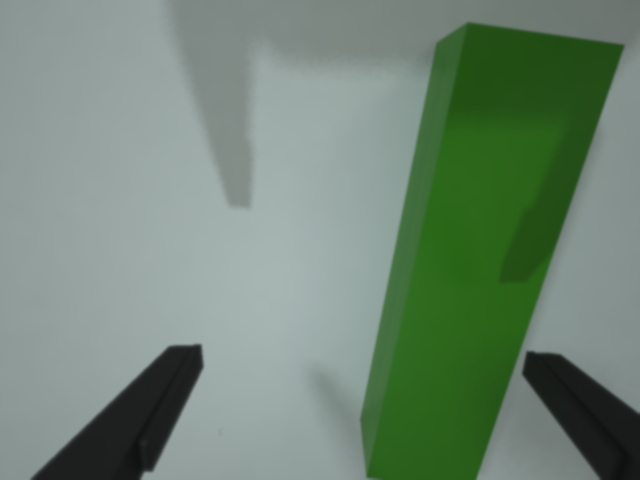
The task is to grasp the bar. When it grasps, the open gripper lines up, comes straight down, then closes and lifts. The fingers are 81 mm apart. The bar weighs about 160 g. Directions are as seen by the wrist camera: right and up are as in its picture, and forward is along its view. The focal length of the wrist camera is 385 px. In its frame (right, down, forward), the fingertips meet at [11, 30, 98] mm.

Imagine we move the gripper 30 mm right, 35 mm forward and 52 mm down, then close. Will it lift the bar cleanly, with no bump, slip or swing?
No
